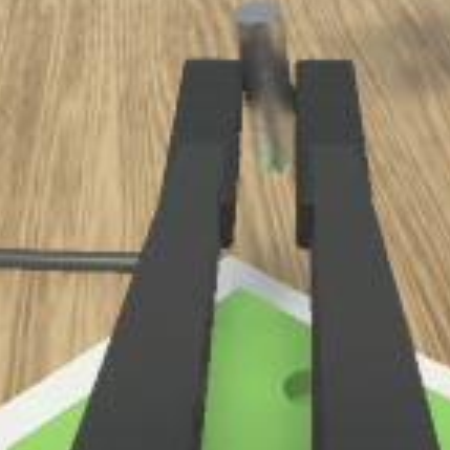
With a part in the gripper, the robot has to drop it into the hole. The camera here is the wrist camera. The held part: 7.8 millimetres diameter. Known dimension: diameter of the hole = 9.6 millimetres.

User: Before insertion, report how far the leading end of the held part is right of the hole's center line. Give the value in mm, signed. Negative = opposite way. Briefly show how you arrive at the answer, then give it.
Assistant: Tip at [279, 168], hole at [309, 387]
Gap along the axis ≈ 41.3 mm
Pushed straight in, it lands at [272, 340]
Its miss has a component of 39.9 px left
Scale that way ≈ 5.32 px/mm
Offset = 39.9 / 5.32 = 7.5 mm
Answer: -7.5

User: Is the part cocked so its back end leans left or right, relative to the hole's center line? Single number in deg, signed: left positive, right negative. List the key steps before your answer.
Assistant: Tip at [279, 168]
20 mm back along its center line: [265, 67]
If it were straight, that would be at [282, 66]
The difference has a component of 16.9 px left
At about 6.22 px/mm, that's 16.9 / 6.22 = 2.7 mm
Its back end leans asin(2.7 / 20) = 8° that way, so its tip points right
Answer: 8

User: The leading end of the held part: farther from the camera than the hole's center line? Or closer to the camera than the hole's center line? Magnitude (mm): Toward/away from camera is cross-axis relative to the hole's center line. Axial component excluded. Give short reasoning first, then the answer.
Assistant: Tip at [279, 168], hole at [309, 387]
Gap along the axis ≈ 41.3 mm
Pushed straight in, it lands at [272, 340]
Its miss has a component of 45.9 px farther from the camera
Scale that way ≈ 3.71 px/mm
Offset = 45.9 / 3.71 = 12.4 mm
Answer: 12.4 mm farther

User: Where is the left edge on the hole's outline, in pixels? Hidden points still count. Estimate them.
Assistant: [283, 386]

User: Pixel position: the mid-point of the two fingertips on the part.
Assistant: [268, 81]

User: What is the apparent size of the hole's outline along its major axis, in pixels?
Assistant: 52

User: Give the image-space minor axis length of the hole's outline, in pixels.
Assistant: 37

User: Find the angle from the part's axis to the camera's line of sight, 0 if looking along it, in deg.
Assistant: 55

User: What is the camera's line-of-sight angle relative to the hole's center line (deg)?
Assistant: 43
